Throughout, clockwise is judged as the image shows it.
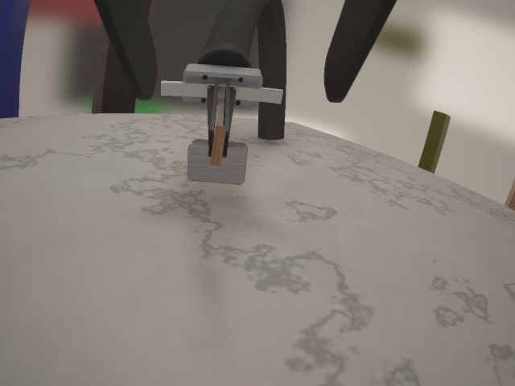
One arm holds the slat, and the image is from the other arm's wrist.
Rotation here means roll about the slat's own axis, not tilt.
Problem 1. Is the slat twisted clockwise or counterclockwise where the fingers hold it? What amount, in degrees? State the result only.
clockwise, 5°

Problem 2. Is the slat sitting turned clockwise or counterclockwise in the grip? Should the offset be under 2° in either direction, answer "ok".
clockwise
